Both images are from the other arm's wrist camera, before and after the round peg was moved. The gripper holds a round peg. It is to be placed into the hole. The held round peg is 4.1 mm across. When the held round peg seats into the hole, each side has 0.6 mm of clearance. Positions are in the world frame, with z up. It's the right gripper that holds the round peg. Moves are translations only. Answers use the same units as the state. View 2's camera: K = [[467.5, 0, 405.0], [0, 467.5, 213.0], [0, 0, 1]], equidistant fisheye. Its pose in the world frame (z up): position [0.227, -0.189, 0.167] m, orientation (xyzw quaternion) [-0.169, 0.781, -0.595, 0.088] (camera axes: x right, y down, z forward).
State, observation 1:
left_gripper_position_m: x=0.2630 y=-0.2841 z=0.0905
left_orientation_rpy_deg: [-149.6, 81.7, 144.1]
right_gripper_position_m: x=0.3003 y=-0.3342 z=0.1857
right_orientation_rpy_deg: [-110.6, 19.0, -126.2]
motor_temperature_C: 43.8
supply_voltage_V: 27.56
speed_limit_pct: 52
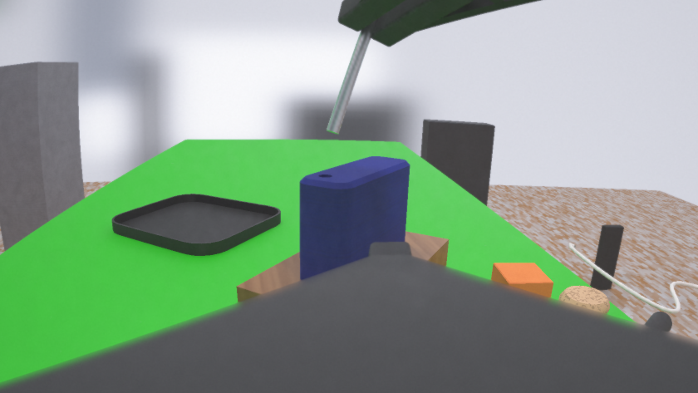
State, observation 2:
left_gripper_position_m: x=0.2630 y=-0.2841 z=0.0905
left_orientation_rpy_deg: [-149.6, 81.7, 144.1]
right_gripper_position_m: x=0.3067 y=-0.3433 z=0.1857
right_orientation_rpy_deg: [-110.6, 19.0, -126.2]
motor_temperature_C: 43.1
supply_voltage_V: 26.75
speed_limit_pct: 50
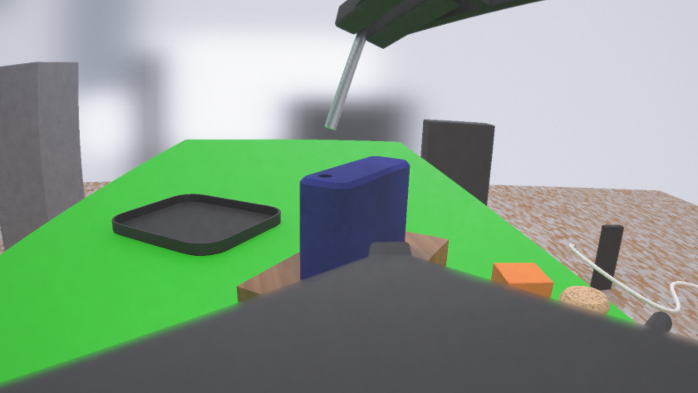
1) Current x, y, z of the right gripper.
x=0.3067 y=-0.3433 z=0.1857
